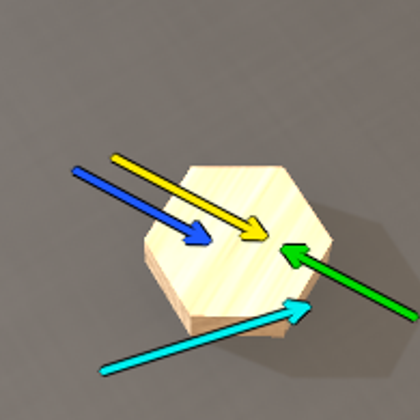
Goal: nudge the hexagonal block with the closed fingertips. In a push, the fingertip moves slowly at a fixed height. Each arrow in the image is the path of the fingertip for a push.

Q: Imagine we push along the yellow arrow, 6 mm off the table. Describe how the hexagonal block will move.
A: It slides, and turns clockwise by about 35° (seen from above).
